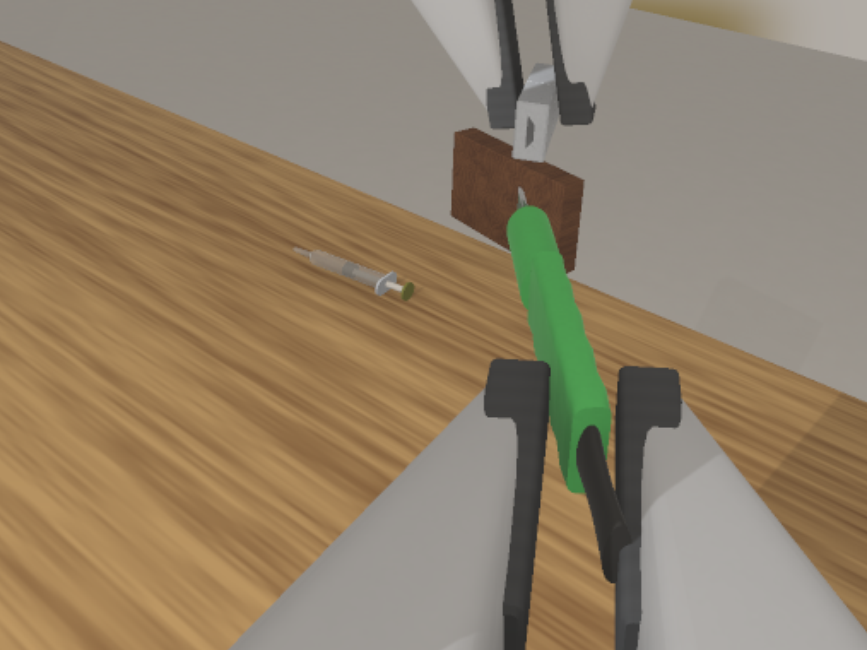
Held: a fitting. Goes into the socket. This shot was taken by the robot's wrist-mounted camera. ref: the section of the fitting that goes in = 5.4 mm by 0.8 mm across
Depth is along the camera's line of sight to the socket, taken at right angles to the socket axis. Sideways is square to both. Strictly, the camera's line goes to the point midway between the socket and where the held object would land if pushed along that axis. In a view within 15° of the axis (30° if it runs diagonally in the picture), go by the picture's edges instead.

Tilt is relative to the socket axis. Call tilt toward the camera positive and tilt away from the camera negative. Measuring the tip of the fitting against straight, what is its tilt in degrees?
-8°

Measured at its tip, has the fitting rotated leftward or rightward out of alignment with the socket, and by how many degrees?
Leftward, 15°

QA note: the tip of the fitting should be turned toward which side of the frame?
Right

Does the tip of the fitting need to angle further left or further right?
Further right

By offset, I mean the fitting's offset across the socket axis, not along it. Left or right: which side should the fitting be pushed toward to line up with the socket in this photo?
left

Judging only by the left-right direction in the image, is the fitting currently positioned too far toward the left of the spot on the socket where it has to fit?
No

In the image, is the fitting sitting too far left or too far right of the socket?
Right
